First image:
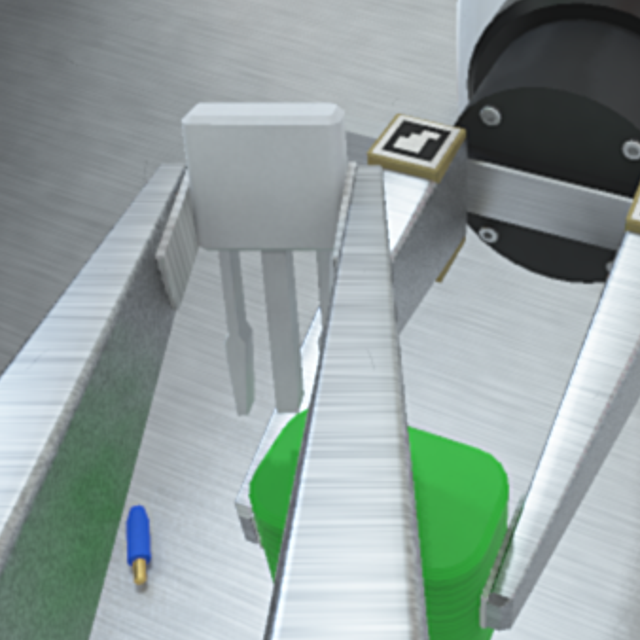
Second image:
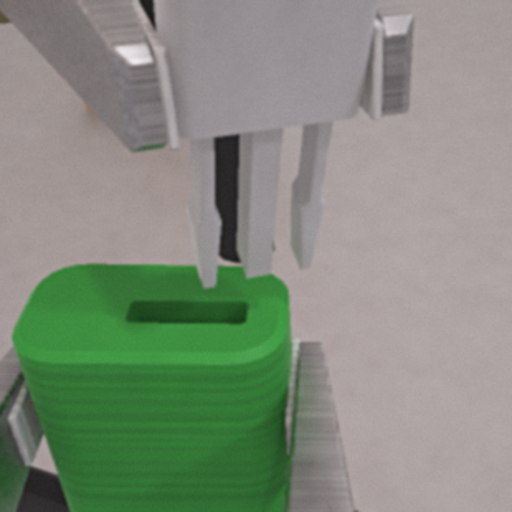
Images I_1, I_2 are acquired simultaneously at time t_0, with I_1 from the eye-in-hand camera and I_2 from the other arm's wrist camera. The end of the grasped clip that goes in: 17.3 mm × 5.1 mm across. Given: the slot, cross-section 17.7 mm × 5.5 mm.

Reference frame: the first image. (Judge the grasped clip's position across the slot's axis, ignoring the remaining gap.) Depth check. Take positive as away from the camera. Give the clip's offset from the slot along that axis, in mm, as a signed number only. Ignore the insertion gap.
+6.7
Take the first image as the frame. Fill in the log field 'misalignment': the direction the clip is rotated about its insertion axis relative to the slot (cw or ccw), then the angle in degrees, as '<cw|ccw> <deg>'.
ccw 20.8
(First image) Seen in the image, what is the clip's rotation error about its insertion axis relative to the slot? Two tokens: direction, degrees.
anticlockwise 20.8
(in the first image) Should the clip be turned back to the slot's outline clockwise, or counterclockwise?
clockwise
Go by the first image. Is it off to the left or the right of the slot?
left
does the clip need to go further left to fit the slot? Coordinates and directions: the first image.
no
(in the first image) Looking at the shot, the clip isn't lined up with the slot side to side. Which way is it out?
Left
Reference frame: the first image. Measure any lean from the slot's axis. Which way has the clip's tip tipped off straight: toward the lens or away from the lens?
Toward the lens, by 19.2°.
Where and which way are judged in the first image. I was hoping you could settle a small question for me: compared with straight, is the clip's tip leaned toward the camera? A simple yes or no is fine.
Yes
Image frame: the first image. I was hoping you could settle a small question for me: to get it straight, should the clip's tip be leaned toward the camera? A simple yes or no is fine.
No
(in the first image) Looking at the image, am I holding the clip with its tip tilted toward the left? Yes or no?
Yes
